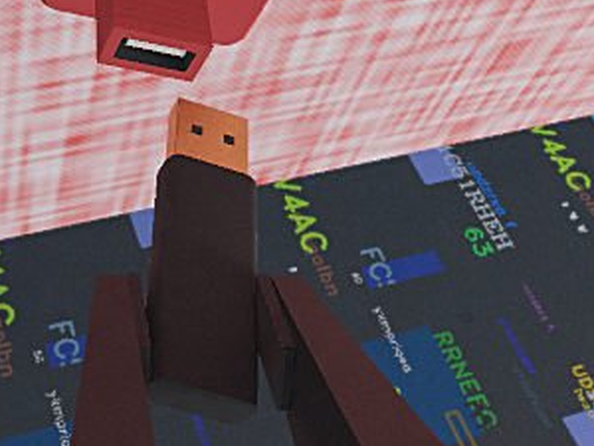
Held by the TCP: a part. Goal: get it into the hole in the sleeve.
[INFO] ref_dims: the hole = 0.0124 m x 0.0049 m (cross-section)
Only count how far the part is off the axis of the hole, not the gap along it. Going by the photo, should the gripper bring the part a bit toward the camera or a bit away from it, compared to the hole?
A bit toward the camera, 10.4 mm.

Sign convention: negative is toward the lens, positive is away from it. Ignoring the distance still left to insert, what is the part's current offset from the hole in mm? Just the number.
10.4
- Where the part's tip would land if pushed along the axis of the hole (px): (205, 92)

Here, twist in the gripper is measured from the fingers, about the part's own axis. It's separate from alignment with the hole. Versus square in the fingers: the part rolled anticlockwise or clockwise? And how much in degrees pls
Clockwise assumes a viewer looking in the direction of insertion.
Clockwise, 16 degrees
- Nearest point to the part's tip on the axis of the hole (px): (156, 78)
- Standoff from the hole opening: 4.7 mm

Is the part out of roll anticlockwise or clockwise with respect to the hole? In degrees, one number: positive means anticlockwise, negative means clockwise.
0
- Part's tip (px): (208, 115)
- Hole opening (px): (154, 55)

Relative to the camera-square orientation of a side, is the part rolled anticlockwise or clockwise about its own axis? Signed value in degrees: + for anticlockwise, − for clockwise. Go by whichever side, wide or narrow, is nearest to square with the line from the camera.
-22
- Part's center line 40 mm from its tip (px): (200, 353)

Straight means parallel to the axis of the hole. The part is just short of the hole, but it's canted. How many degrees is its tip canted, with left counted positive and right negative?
-7°

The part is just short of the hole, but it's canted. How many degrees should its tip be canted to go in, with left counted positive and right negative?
+7°

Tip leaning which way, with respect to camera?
Away from the camera.
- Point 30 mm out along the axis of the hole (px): (168, 223)
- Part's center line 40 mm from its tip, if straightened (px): (240, 361)
